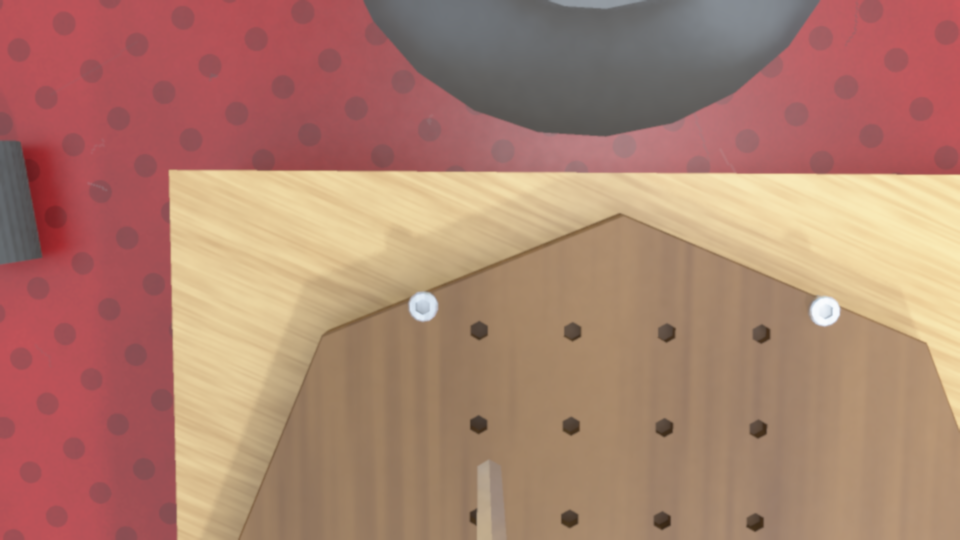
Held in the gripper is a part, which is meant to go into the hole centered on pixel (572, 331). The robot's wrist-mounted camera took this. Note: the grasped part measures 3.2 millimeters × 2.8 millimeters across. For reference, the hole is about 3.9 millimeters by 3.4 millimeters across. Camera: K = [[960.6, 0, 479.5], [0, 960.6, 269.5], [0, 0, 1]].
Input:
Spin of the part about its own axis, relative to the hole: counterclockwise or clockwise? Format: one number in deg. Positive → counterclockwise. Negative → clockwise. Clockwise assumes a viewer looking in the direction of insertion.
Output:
2
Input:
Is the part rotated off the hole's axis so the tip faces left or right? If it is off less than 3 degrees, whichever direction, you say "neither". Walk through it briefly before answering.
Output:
Tip at [489, 472]
20 mm back along its center line: [491, 529]
If it were straight, that would be at [483, 532]
The difference has a component of 7.5 px right
At about 10.09 px/mm, that's 7.5 / 10.09 = 0.7 mm
Its rear end leans asin(0.7 / 20) = 2° that way, so its tip points left
Answer: neither
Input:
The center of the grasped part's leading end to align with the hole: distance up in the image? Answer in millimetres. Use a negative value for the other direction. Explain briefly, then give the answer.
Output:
Tip at [489, 472], hole at [572, 331]
Gap along the axis ≈ 71.8 mm
Pushed straight in, it lands at [499, 361]
Its miss has a component of 29.7 px down in the image
Scale that way ≈ 5.1 px/mm
Offset = 29.7 / 5.1 = 5.8 mm
Answer: 5.8
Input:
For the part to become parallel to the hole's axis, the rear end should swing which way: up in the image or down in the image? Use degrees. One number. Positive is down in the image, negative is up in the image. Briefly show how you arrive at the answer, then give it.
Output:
Tip at [489, 472]
20 mm back along its center line: [491, 529]
If it were straight, that would be at [483, 532]
The difference has a component of 2.9 px up in the image
At about 9.8 px/mm, that's 2.9 / 9.8 = 0.3 mm
Its rear end leans asin(0.3 / 20) = 1° that way, so its tip points down in the image
Answer: 1
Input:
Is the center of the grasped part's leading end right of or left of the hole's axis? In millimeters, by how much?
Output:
Left, 14.1 mm
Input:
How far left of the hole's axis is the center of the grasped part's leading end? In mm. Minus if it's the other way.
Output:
14.1
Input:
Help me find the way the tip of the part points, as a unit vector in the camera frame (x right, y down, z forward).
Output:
[0.00, -0.08, 1.00]
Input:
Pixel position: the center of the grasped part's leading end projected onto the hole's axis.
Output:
[608, 425]
